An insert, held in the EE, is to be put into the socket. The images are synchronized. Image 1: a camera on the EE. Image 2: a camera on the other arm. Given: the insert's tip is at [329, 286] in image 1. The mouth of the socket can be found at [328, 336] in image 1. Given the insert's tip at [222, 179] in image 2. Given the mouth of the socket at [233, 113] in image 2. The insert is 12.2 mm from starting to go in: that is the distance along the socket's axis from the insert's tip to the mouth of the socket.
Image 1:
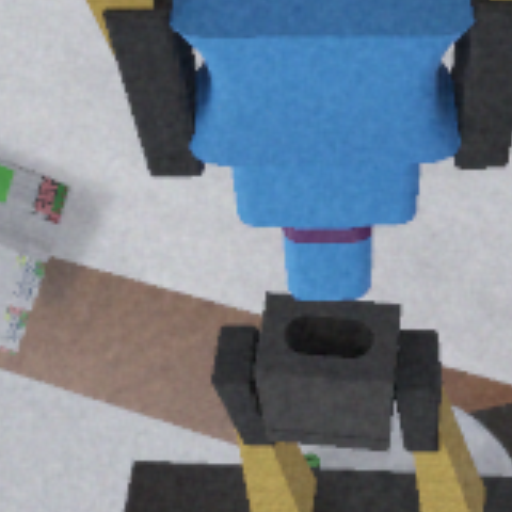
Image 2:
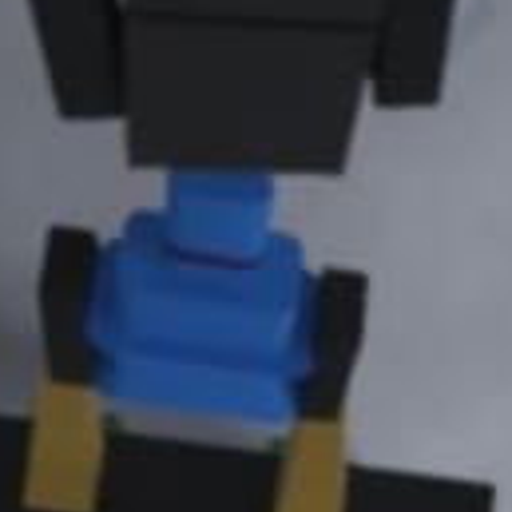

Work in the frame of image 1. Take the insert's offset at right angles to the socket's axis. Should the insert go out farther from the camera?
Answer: No
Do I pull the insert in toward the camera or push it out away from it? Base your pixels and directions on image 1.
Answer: Pull it in toward the camera, 1.1 mm.
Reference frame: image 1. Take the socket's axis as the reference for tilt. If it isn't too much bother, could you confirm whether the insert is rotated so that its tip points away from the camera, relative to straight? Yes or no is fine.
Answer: No
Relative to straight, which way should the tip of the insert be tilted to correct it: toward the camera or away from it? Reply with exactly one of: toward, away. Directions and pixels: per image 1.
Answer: away
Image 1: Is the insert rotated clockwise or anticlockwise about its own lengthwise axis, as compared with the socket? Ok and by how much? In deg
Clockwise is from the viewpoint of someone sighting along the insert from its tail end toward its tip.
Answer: 8° anticlockwise
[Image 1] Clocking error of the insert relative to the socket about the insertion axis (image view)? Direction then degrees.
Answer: CCW 8 deg
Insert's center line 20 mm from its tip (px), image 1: [326, 185]
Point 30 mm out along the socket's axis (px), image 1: [321, 215]
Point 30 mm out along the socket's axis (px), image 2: [216, 277]
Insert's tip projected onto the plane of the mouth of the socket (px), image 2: [229, 104]
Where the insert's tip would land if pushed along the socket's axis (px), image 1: [331, 330]
